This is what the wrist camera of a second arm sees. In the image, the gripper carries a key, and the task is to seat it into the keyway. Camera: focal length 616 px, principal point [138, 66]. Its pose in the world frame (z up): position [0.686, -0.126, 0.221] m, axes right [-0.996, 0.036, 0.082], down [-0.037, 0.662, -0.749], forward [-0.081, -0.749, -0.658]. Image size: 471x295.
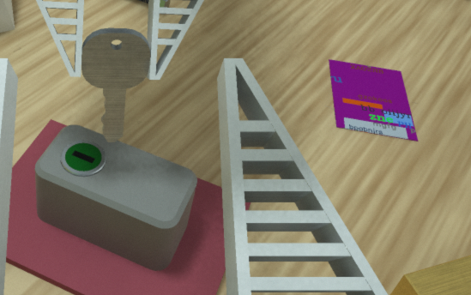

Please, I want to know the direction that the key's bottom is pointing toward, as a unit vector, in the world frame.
[-0.01, 0.10, -0.99]

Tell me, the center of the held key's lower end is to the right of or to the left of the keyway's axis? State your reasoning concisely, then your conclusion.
Bottom at [111, 140], keyway at [83, 156]
Gap along the axis ≈ 14.6 mm
Pushed straight in, it lands at [109, 165]
Its miss has a component of 26.2 px right
Scale that way ≈ 2.58 px/mm
Offset = 26.2 / 2.58 = 10.2 mm
So: right

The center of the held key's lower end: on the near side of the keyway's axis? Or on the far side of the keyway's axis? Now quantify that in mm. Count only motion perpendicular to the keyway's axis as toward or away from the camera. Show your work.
Bottom at [111, 140], keyway at [83, 156]
Gap along the axis ≈ 14.6 mm
Pushed straight in, it lands at [109, 165]
Its miss has a component of 7.8 px to the near side
Scale that way ≈ 2.0 px/mm
Offset = 7.8 / 2.0 = 3.9 mm
So: near side, 3.9 mm

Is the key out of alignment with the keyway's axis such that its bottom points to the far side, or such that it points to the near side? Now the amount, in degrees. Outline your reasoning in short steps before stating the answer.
If it were straight, the key would be seen about 42° from end-on
It's seen about 48° from end-on
Its upper end leans 48 - 42 = 6° to the far side, so its bottom points to the near side
So: near side, 6 degrees

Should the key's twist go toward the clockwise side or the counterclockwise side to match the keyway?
clockwise

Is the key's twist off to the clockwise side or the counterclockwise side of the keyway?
counterclockwise

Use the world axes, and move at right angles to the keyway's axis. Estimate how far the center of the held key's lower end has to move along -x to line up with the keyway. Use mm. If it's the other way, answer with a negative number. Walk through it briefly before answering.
Move right ≈ -10.1 mm, along [-1.00, 0.03, 0.00]
Move to the far side ≈ 3.9 mm, along [-0.03, -1.00, 0.00]
x: -10.1 × -1.0 + 3.9 × -0.03 = 10.0 mm
So: -10.0

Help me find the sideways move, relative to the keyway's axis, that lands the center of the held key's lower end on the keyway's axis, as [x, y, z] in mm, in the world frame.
[10.0, -4.2, 0.0]

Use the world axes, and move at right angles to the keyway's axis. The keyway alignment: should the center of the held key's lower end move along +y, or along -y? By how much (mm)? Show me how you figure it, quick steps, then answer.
Move right ≈ -10.1 mm, along [-1.00, 0.03, 0.00]
Move to the far side ≈ 3.9 mm, along [-0.03, -1.00, 0.00]
y: -10.1 × 0.03 + 3.9 × -1.0 = -4.2 mm
So: -y, 4.2 mm

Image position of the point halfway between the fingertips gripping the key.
[114, 76]

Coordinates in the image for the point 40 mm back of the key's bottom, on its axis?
[116, 51]

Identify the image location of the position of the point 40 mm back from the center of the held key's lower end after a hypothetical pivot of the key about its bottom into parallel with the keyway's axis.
[117, 58]

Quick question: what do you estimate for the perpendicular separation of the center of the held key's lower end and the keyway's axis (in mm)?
10.9 mm
